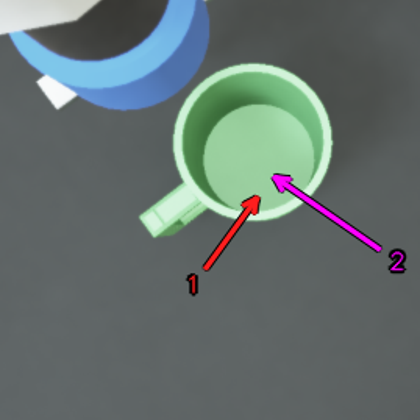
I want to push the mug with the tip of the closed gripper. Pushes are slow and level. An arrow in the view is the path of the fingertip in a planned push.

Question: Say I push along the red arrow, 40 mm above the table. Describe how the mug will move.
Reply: It slides, and turns counterclockwise by about 25° (seen from above).
